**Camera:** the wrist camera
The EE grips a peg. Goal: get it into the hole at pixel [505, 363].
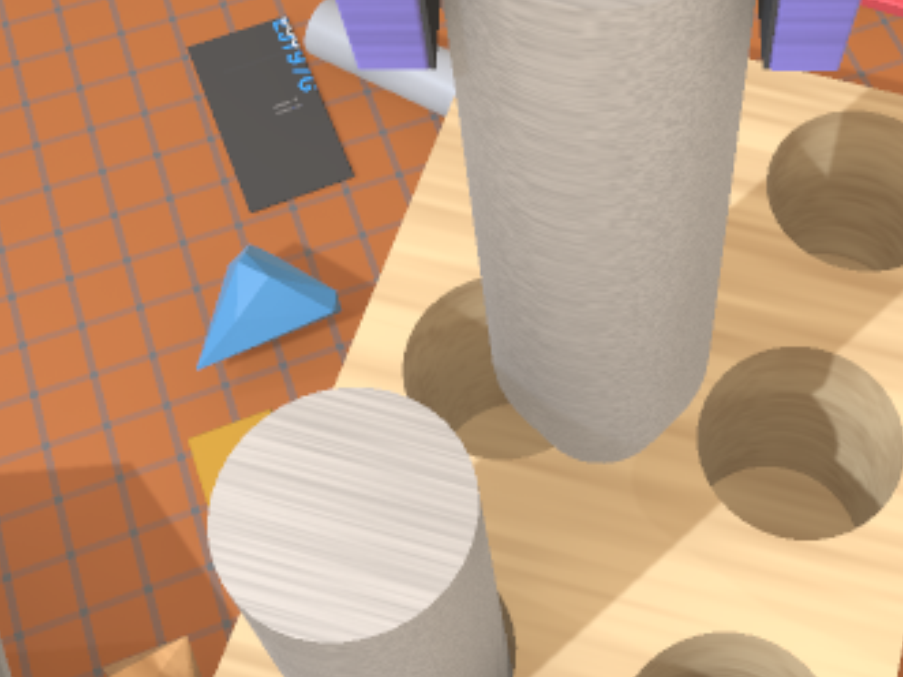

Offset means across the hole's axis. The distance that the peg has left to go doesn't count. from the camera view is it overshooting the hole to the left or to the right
to the right
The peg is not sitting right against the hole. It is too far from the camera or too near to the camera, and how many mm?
Too near to the camera, by 14.8 mm.
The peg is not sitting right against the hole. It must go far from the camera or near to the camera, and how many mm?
Far from the camera, by 14.8 mm.
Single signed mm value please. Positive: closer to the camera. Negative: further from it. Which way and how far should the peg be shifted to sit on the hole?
-14.8
